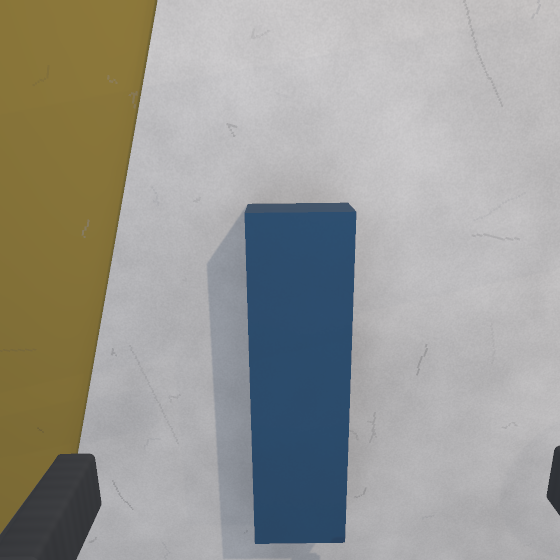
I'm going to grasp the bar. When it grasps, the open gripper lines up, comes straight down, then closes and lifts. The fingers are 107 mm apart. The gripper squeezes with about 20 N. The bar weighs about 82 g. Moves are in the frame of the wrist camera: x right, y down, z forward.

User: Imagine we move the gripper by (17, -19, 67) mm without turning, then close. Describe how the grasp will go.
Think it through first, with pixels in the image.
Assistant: Open fingertips: (210, 357) and (499, 352)
Their height above the table: 9 mm
Way in: clear.
The fingers overlap it by 11 mm from their tips.
Width at the pads: 36 mm
Once gripped, the pads press on it about 5° from head-on.
Weight: about 82 g
Center of mass: (299, 382), 10 mm horizontally from the middle of where it's gripped
The pads can hold that.
Answer: It's held firmly, and lifts cleanly.
